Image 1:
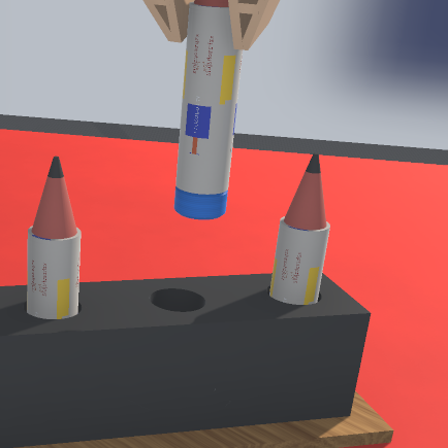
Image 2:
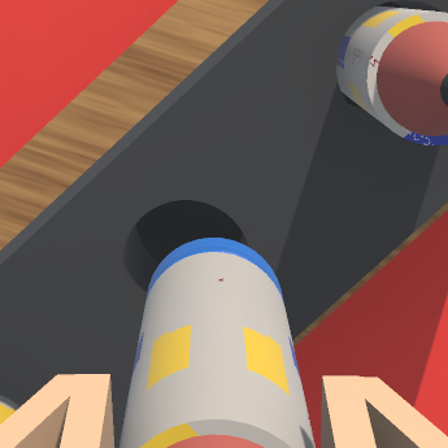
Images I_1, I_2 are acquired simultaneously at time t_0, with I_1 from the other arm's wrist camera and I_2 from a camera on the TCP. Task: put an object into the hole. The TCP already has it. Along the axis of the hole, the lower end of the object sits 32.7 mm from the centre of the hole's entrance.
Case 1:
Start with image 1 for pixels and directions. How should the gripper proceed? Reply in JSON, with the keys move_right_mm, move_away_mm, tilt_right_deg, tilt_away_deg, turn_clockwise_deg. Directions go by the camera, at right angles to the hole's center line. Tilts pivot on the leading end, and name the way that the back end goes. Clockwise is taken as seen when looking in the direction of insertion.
{"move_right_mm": -4.6, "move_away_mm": -0.4, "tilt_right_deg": 1, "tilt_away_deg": 1, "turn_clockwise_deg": 0}
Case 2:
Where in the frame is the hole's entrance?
(177, 299)
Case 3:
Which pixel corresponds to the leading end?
(199, 212)
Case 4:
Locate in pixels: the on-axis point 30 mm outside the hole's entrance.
(185, 218)
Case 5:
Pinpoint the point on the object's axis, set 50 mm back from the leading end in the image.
(213, 58)
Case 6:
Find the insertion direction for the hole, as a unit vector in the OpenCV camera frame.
[-0.05, 0.91, 0.42]
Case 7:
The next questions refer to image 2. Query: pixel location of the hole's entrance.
(186, 264)
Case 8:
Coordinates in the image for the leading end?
(214, 302)
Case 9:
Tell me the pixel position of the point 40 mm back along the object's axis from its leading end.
(216, 411)
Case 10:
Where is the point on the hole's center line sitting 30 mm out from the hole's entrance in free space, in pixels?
(182, 312)
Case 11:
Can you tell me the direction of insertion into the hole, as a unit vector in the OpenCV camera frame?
[0.09, -0.05, 0.99]
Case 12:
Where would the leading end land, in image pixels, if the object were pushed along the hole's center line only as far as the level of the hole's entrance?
(213, 251)
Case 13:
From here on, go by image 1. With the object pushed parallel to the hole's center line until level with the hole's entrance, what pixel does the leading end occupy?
(190, 300)
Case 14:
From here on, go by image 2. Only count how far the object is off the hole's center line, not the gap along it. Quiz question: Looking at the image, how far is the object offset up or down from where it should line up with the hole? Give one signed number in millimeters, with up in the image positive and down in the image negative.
+2 mm
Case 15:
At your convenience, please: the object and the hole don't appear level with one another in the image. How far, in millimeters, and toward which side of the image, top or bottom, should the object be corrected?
Toward the bottom, 2 mm
